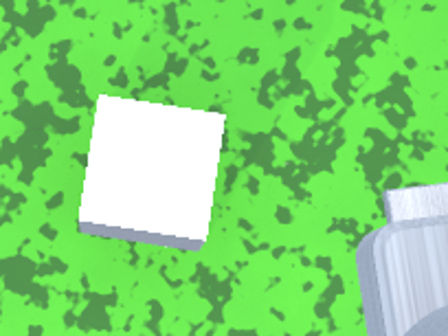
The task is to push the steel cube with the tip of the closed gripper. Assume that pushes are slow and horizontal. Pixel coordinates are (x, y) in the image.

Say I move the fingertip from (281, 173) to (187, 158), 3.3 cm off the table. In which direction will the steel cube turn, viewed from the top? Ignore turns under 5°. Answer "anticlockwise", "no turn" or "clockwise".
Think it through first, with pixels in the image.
In the image, it goes mostly left.
The center of mass is at (150, 176). Projected to the push's height, it's at (151, 171).
The push's line passes above the center of mass.
Pushing left, above the center of mass, turns it counterclockwise.
Answer: anticlockwise
